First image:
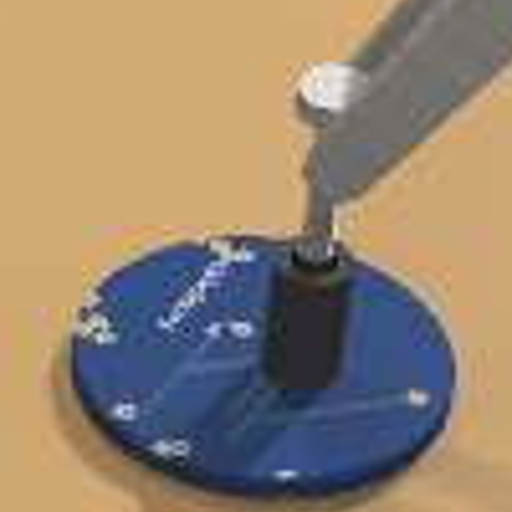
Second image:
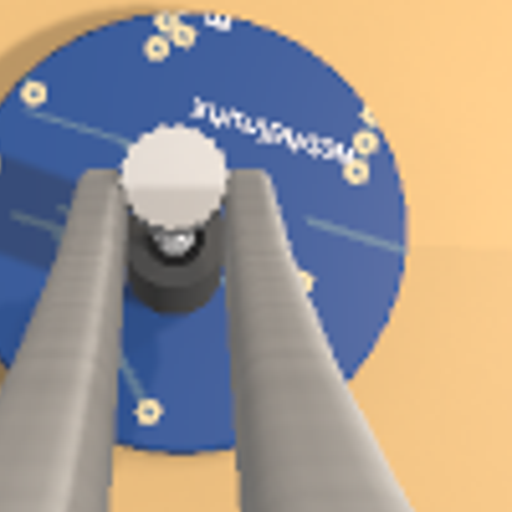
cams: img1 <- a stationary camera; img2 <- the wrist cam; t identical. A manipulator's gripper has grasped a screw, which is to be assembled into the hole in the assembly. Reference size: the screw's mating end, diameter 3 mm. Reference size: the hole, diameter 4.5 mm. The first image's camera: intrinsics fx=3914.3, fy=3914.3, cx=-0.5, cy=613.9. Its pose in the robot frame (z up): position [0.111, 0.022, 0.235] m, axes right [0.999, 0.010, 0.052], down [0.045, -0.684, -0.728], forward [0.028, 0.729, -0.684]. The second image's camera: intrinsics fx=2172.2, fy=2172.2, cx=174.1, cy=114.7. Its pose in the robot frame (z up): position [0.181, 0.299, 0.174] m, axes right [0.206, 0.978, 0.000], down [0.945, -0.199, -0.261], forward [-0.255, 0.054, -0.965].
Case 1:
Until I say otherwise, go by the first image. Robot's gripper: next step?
It's lined up and straight, so push it straight in.
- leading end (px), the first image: x=315, y=253
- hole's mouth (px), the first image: x=314, y=260
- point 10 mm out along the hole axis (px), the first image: x=326, y=172
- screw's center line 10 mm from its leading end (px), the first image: x=327, y=165
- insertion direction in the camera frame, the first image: [-0.05, 0.73, 0.68]
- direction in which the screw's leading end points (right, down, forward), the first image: [-0.05, 0.73, 0.68]
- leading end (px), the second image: x=174, y=235
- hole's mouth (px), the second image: x=174, y=237
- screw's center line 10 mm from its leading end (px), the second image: x=174, y=205
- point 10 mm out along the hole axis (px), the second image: x=174, y=207
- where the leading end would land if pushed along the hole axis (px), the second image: x=174, y=237
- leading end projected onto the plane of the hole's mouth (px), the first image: x=314, y=260
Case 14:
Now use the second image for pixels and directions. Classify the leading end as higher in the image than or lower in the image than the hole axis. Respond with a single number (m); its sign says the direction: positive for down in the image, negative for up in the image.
0.0000
